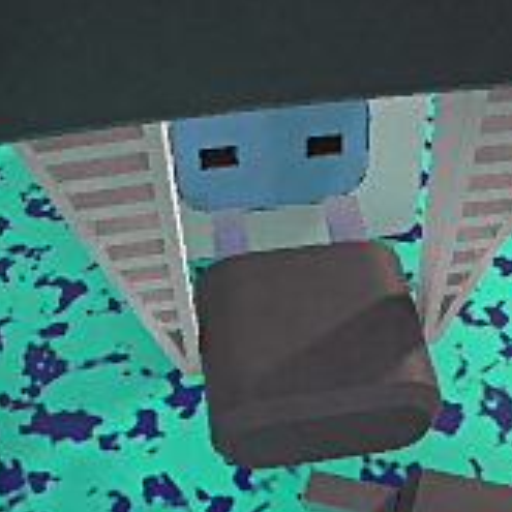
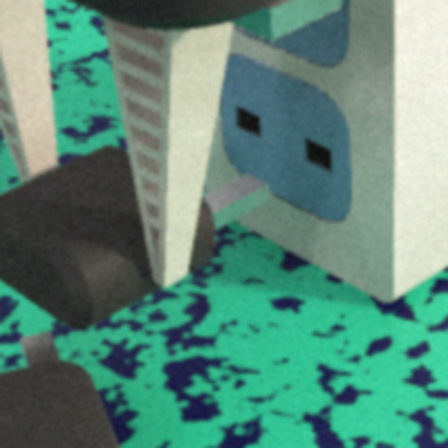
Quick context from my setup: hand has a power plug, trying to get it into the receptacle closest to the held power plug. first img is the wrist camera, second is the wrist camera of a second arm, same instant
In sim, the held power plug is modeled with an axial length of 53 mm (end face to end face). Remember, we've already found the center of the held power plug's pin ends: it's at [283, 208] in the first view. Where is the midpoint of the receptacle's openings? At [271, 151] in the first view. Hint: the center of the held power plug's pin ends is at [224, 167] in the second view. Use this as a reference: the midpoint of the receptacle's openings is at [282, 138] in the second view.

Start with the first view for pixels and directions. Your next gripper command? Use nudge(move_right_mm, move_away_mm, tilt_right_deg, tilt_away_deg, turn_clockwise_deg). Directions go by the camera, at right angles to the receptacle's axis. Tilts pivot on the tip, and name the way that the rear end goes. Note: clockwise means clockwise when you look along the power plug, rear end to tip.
nudge(0.0, 0.0, 0, 0, 0)
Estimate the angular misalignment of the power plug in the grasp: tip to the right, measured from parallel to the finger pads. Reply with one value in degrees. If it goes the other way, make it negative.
0
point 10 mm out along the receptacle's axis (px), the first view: [278, 183]
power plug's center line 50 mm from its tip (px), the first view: [328, 425]
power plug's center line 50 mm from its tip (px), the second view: [32, 264]
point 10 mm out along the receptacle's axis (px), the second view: [249, 155]
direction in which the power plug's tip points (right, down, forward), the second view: [0.74, -0.37, 0.56]
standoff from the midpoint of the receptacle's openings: 17.2 mm
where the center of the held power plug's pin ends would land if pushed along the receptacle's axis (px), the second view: [282, 138]
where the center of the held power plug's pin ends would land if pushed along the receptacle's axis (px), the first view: [271, 151]
